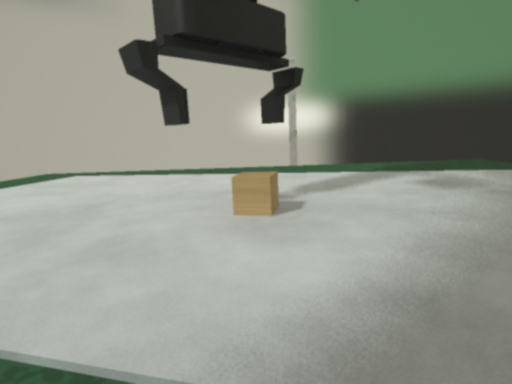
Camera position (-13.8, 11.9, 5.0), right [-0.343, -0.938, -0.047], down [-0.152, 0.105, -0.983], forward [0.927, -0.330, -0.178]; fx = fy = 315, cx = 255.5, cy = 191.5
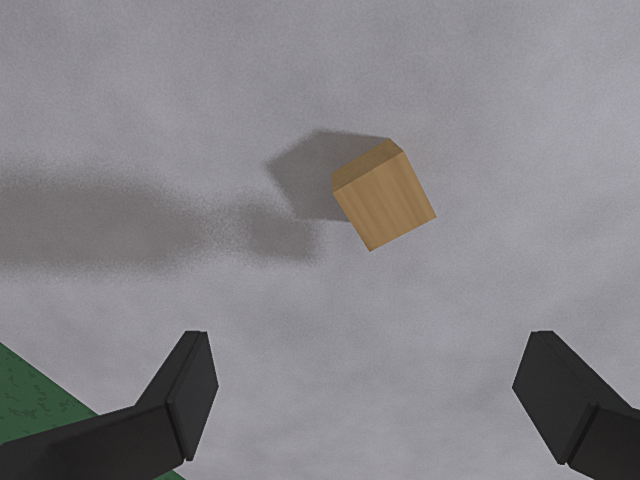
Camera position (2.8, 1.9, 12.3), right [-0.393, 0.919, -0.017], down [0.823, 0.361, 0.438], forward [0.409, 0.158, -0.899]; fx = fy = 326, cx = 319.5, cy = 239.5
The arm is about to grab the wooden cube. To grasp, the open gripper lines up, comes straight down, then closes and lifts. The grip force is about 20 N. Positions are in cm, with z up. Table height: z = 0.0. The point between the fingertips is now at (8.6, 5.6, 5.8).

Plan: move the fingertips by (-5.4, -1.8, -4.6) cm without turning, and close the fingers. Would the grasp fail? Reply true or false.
true

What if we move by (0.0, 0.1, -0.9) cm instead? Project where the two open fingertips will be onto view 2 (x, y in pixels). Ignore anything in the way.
(225, 336) and (505, 336)

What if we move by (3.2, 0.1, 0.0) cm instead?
(190, 431) and (455, 432)

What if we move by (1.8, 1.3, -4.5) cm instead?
(265, 316) and (459, 316)
